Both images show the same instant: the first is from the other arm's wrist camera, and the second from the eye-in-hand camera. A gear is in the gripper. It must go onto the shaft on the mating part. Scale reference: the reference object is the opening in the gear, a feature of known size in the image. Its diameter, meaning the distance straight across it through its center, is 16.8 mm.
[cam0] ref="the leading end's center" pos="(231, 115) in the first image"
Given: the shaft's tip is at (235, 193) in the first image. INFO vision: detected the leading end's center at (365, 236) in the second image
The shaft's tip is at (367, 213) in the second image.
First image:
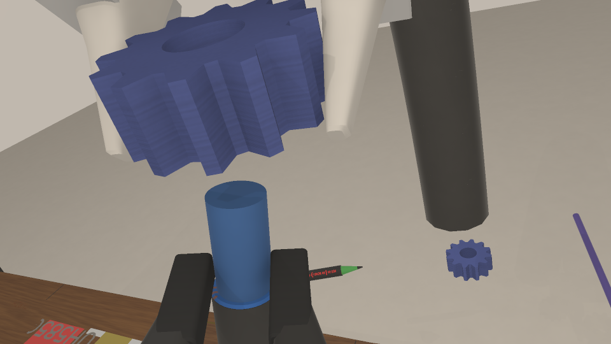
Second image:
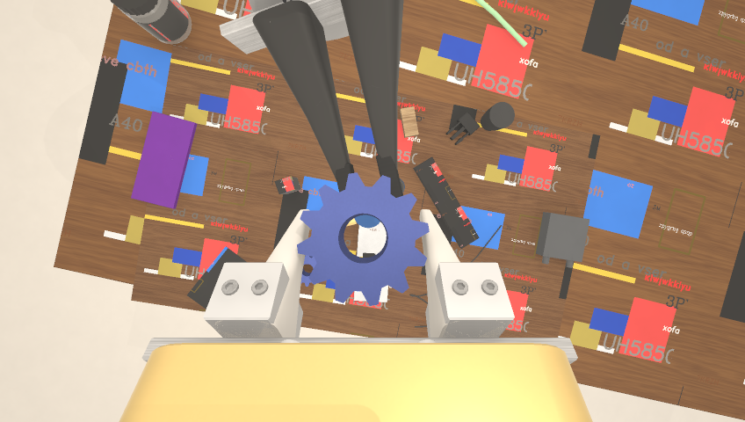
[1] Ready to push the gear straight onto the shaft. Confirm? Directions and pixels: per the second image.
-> Not yet. Swing the gear's tail end 9° to the left and 12° toward the bottom of the picture, pivoting on its leading end. Move the gear 2 mm to the left and 6 mm toward the top of the picture. Then guide it straight on.
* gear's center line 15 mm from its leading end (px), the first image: (208, 49)
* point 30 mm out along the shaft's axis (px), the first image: (221, 53)
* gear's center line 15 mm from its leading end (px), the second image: (363, 237)
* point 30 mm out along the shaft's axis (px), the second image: (352, 228)
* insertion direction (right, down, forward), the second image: [0.15, -0.14, 0.98]
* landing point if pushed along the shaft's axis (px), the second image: (371, 227)
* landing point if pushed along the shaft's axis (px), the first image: (238, 180)
